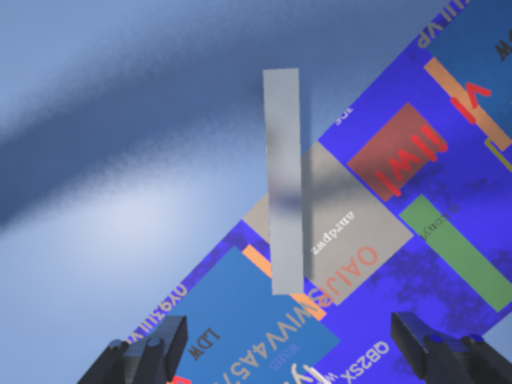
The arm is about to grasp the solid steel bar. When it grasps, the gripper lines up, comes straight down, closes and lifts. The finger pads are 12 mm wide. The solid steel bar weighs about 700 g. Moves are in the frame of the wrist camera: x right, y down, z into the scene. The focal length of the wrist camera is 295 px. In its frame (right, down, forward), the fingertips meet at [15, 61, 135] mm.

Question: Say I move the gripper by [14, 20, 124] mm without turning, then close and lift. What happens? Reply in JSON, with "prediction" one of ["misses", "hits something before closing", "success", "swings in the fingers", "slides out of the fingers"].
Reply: {"prediction": "swings in the fingers"}

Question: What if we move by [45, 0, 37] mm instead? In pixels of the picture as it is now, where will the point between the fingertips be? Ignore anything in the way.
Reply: [357, 296]

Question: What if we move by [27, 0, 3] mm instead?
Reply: [343, 322]

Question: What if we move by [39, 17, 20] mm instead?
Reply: [357, 339]

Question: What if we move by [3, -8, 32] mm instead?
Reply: [286, 285]
